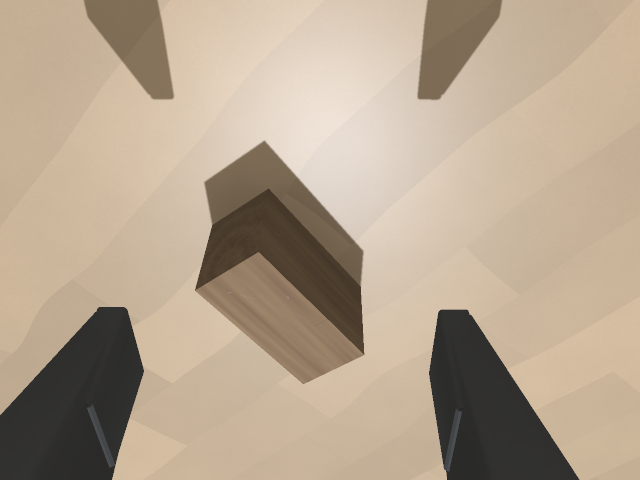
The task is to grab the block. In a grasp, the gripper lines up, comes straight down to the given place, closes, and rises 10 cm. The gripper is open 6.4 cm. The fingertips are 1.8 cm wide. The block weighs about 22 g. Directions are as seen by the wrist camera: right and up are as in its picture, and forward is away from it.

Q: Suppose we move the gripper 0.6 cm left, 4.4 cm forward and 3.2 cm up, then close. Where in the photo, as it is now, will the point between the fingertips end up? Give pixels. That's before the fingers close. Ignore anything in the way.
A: [273, 203]

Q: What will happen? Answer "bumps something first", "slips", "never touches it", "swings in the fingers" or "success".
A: slips

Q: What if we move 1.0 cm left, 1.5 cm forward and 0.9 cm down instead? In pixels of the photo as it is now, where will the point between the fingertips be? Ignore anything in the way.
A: [247, 368]

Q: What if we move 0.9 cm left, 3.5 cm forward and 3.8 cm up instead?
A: [260, 182]

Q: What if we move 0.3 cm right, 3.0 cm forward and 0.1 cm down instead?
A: [303, 327]
